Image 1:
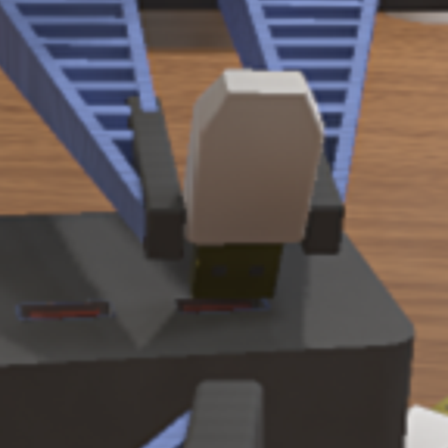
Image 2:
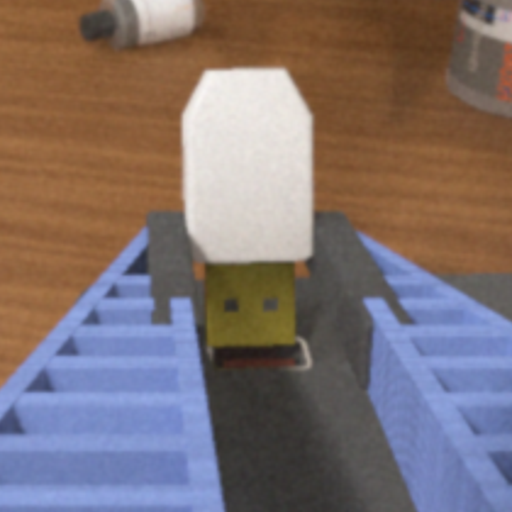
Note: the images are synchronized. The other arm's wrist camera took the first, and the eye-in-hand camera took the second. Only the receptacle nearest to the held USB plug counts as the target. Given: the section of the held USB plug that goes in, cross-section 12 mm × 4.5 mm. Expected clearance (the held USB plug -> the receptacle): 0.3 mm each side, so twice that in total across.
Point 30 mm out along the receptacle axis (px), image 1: [228, 102]
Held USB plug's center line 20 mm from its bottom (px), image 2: [247, 196]
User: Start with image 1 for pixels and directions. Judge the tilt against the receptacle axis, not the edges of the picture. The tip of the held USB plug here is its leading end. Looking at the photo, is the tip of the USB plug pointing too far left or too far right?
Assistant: It's pointing too far left.
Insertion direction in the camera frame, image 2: [0.00, 0.89, 0.46]
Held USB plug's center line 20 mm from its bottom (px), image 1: [248, 182]
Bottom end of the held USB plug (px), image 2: [249, 340]
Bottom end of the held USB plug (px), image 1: [231, 288]
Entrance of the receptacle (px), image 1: [220, 304]
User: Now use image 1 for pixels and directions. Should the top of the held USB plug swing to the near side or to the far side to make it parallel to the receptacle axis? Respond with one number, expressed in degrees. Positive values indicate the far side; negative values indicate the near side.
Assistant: 21
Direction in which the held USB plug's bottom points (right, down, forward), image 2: [0.03, 1.00, 0.09]
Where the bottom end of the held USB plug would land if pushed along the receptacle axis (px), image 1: [230, 303]
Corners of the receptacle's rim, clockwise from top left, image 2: [210, 342], [301, 340], [308, 366], [215, 368]
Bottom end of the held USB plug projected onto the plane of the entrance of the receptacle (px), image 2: [248, 353]
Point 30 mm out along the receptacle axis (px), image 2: [274, 166]
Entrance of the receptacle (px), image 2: [258, 354]
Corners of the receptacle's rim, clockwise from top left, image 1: [173, 299], [260, 295], [267, 309], [179, 313]
